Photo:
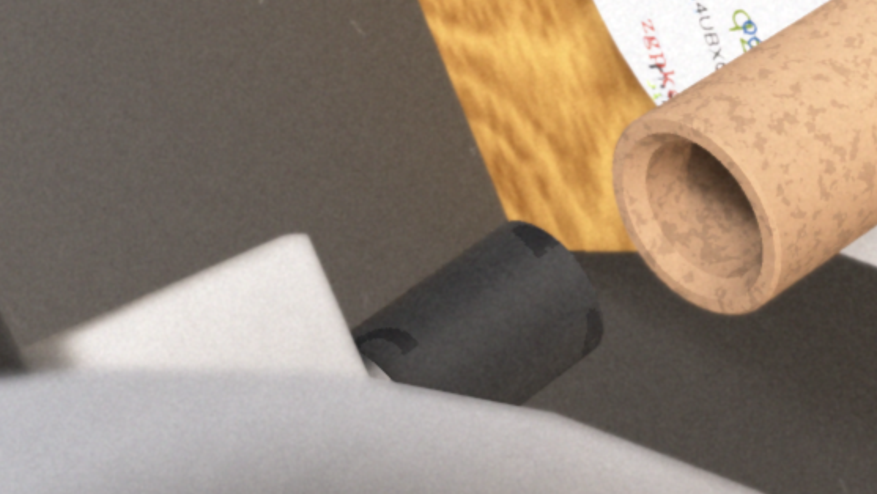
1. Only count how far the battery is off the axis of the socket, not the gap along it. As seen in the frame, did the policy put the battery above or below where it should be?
Above
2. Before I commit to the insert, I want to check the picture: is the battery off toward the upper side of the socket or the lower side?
It's off toward the upper side in the picture.
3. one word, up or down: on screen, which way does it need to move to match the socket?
down
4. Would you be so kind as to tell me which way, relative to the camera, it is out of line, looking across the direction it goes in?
Toward the camera
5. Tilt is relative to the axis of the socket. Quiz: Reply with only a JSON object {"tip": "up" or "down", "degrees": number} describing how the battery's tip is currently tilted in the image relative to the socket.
{"tip": "up", "degrees": 2.8}
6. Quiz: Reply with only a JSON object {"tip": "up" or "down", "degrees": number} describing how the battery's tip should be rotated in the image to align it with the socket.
{"tip": "down", "degrees": 2.8}
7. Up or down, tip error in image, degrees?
Up 2.8°
